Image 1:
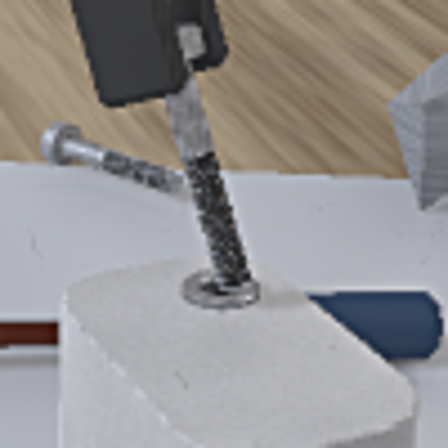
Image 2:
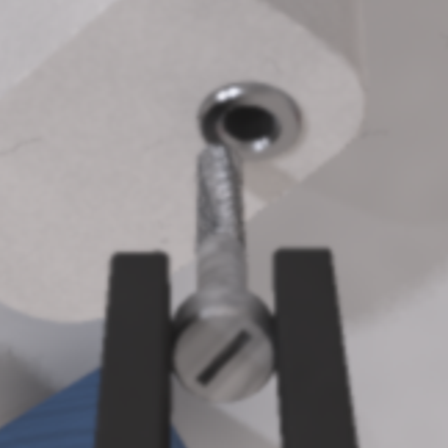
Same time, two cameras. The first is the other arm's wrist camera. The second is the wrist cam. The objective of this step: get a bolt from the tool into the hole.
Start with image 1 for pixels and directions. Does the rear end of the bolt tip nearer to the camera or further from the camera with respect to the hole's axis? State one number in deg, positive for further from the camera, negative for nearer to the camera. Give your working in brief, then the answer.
If it were straight, the bolt would be seen about 65° from end-on
It's seen about 75° from end-on
Its rear end leans 75 - 65 = 10° further from the camera, so its tip points nearer to the camera
Final answer: 10

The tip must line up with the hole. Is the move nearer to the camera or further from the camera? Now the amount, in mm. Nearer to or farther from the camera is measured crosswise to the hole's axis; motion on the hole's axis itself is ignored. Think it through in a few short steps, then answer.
Image 1: tip at (235, 285), hole at (221, 284)
Image 2: tip at (218, 163), hole at (249, 128)
Let g be the gap along the axis, d the offset away from image 1's camera, and s the offset to the right in image 1
s ≈ 2.0 mm
In image 1 it looks 0.0 mm out along the axis: 0.91 g + 0.42 d = 0.0
In image 2 it looks -3.2 mm across the axis (right is positive): 0.94 d + 0.35 s = -3.2
Solving: g = 1.9 mm, d = -4.1 mm
Final answer: 4.1 mm further

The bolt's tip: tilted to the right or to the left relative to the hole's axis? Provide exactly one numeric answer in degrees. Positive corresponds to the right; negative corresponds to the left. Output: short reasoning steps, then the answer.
Tip at (235, 285)
20 mm back along its center line: (195, 146)
If it were straight, that would be at (241, 147)
The difference has a component of 46.4 px to the left
At about 7.47 px/mm, that's 46.4 / 7.47 = 6.2 mm
Its rear end leans asin(6.2 / 20) = 18° that way, so its tip points to the right
Final answer: 18
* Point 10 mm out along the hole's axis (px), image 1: (223, 217)
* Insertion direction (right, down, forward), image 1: [-0.07, 0.96, 0.27]
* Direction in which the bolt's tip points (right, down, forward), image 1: [0.26, 0.96, 0.13]
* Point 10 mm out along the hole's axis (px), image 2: (248, 200)
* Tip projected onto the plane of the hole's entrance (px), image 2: (219, 149)
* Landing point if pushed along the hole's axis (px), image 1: (235, 297)
